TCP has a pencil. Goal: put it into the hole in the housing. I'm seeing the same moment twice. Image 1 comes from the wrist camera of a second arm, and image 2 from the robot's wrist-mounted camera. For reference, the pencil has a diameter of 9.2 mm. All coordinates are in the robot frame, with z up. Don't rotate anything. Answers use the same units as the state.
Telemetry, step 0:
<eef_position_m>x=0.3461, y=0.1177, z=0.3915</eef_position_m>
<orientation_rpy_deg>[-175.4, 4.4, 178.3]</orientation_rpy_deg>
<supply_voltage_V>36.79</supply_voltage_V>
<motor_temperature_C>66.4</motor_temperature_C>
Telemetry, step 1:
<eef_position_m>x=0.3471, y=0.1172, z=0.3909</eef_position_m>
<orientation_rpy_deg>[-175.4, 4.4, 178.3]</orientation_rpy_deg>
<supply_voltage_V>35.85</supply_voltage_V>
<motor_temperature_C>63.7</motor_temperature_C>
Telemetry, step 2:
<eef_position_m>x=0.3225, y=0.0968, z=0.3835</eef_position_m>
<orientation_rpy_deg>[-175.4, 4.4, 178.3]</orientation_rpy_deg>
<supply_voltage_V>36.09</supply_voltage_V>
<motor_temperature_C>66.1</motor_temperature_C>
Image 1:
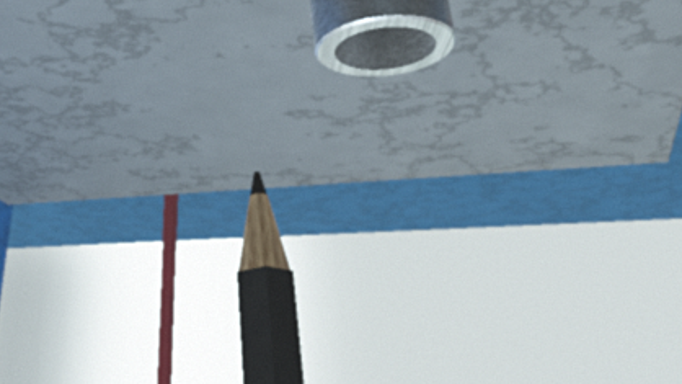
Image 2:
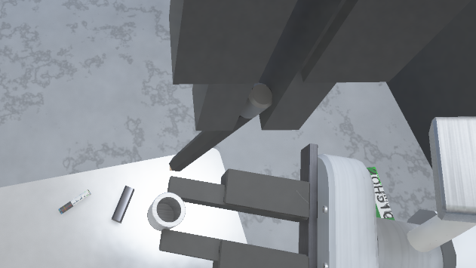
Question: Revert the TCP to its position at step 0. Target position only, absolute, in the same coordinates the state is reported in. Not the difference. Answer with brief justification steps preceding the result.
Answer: Now at x=0.3225, y=0.0968, z=0.3835
Move by x=0.0236, y=0.0209, z=0.0080
x: 0.3225 + 0.0236 = 0.3461
y: 0.0968 + 0.0209 = 0.1177
z: 0.3835 + 0.0080 = 0.3915
=> x=0.3461, y=0.1177, z=0.3915
